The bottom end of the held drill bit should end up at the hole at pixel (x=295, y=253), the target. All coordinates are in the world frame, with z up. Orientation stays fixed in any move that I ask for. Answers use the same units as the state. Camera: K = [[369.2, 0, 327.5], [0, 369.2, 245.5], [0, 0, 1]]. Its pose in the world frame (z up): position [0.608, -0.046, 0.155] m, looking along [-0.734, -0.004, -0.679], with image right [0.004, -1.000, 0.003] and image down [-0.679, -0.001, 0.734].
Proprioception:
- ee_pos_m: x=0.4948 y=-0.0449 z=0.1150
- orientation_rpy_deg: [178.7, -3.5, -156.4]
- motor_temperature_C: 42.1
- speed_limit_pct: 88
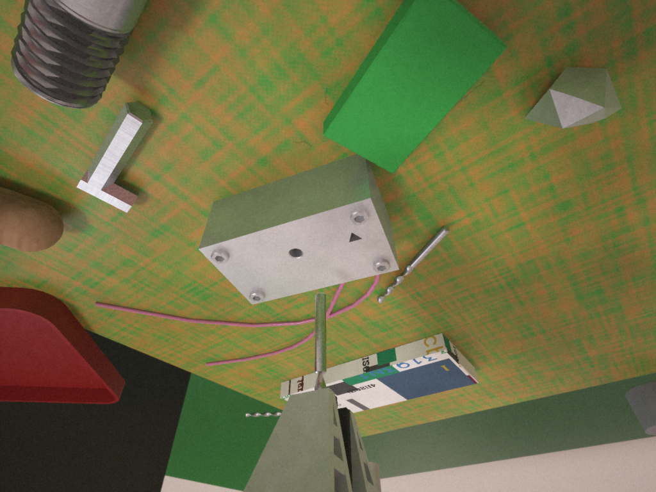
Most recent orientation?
[178.7, -3.5, -156.4]

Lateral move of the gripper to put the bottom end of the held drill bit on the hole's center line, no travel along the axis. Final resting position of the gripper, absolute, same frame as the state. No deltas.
x=0.4998 y=-0.0360 z=0.1150
